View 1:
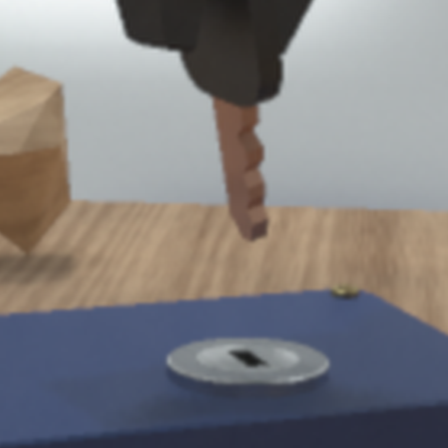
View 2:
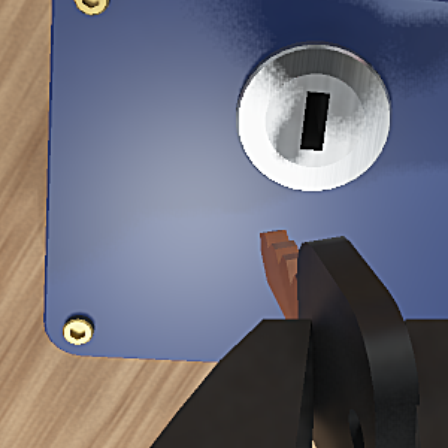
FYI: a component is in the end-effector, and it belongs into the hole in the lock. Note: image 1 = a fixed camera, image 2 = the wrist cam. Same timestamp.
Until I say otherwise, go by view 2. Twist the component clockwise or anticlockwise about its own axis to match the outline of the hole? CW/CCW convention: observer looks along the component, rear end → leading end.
clockwise
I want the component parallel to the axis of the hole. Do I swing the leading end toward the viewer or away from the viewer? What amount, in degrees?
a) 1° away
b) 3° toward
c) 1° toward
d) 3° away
b
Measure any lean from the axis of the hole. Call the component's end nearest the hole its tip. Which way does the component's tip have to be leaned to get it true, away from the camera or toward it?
Toward
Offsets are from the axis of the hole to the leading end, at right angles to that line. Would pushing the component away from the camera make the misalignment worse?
Yes
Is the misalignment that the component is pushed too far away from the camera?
Yes
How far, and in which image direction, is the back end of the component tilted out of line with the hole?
13° to the right
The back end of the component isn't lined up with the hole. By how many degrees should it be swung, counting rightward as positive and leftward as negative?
-13°
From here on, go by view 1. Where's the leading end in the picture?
(254, 236)
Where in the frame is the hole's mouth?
(247, 358)
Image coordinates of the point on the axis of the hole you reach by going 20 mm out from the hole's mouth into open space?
(252, 215)
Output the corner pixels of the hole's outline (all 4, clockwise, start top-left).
(225, 351), (247, 349), (270, 365), (248, 367)
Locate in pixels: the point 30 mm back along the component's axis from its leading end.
(224, 28)
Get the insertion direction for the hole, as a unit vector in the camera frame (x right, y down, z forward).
[0.00, 0.92, 0.40]
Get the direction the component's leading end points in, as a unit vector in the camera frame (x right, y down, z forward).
[0.18, 0.83, 0.52]
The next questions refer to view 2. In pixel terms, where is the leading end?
(270, 240)
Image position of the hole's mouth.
(315, 121)
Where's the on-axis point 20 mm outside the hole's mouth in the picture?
(324, 178)
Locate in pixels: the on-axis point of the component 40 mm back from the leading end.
(380, 434)
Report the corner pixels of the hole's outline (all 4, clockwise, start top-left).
(307, 91), (330, 93), (322, 151), (299, 149)
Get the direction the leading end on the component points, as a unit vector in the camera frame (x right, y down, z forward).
[-0.33, -0.24, 0.91]
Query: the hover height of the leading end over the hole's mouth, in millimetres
14.4 mm
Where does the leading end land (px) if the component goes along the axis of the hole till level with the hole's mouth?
(270, 193)
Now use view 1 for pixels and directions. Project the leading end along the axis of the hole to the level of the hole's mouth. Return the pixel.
(251, 334)
